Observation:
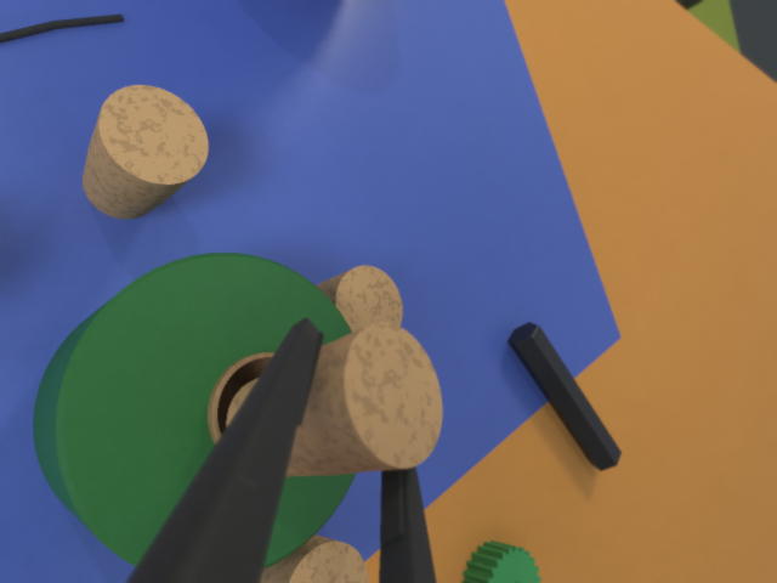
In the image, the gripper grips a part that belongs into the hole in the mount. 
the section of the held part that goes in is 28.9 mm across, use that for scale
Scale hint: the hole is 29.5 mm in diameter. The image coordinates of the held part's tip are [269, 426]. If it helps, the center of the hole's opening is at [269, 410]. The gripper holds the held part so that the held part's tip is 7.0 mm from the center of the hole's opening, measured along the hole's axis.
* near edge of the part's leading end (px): [226, 424]
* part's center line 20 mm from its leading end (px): [319, 412]
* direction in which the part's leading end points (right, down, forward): [-0.73, 0.31, 0.60]
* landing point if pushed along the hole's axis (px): [258, 425]
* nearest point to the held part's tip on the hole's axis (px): [280, 410]
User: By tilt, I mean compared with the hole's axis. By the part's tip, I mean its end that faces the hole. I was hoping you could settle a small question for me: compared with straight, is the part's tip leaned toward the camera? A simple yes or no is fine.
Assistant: Yes
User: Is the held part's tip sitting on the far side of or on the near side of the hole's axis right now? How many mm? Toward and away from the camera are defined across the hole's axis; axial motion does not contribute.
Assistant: 3.0 mm to the near side
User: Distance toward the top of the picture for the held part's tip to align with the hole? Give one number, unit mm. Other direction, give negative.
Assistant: +4.1
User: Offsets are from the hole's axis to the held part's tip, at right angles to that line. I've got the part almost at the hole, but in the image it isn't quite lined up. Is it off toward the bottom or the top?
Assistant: bottom
